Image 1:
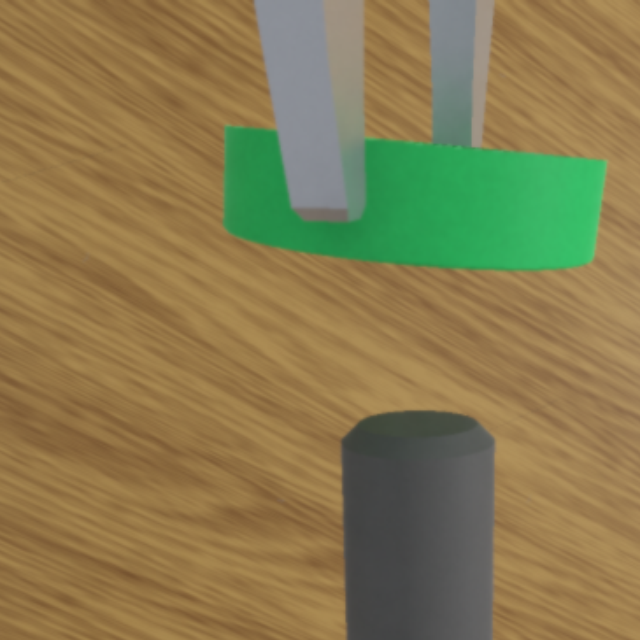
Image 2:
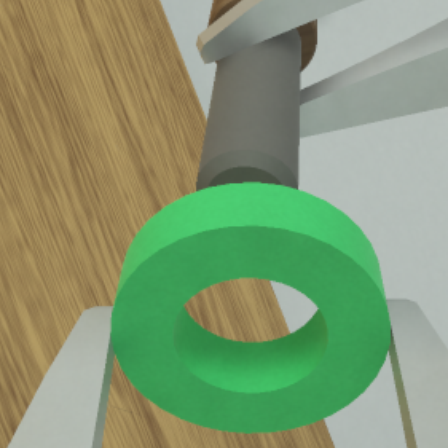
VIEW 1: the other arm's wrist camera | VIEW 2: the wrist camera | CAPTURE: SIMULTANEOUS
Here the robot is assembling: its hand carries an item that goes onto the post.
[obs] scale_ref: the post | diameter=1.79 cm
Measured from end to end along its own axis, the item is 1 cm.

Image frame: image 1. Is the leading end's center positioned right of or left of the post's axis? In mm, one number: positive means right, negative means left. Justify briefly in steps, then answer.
Leading end at (409, 241), post at (417, 422)
Gap along the axis ≈ 20.6 mm
Pushed straight on, it lands at (411, 426)
Its miss has a component of 6.3 px left
Scale that way ≈ 8.76 px/mm
Offset = 6.3 / 8.76 = 0.7 mm
Answer: -0.7

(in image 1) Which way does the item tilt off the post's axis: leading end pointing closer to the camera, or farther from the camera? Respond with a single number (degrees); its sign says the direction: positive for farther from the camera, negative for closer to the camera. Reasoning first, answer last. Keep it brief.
If it were straight, the item would be seen about 88° from end-on
It's seen about 84° from end-on
Its back end leans 88 - 84 = 4° closer to the camera, so its leading end points farther from the camera
Answer: 4

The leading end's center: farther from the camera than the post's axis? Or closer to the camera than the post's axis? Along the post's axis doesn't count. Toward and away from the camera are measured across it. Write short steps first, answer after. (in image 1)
Image 1: leading end at (409, 241), post at (417, 422)
Image 2: leading end at (251, 289), post at (246, 197)
Let g be the gap along the axis, d the offset away from image 1's camera, and s the offset to the right in image 1
s ≈ -0.7 mm
In image 1 it looks 19.6 mm out along the axis: 0.97 g + 0.23 d = 19.6
In image 2 it looks 2.1 mm across the axis (right is positive): -0.93 d - 0.38 s = 2.1
Solving: g = 20.7 mm, d = -2.0 mm
Answer: closer

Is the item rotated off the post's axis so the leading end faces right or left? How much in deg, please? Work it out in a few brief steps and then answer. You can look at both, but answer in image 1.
Leading end at (409, 241)
10 mm back along its center line: (417, 144)
If it were straight, that would be at (408, 144)
The difference has a component of 8.6 px right
At about 9.51 px/mm, that's 8.6 / 9.51 = 0.9 mm
Its back end leans asin(0.9 / 10) = 5° that way, so its leading end points left
Answer: left, 5°
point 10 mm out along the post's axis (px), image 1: (417, 336)
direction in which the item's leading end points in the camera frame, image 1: [-0.09, 0.95, 0.30]
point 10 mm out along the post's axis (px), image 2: (242, 238)
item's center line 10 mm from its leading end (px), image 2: (250, 337)
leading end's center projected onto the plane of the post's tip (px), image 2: (258, 198)

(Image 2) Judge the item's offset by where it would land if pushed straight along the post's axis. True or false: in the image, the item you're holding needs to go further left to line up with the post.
True

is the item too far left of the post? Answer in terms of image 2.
no

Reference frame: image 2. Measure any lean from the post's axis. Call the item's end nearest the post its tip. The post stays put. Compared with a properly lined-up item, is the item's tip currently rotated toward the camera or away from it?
The tip is rotated 7° away from the camera.

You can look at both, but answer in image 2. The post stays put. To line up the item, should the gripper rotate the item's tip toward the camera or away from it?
Rotate the tip 7° toward the camera.
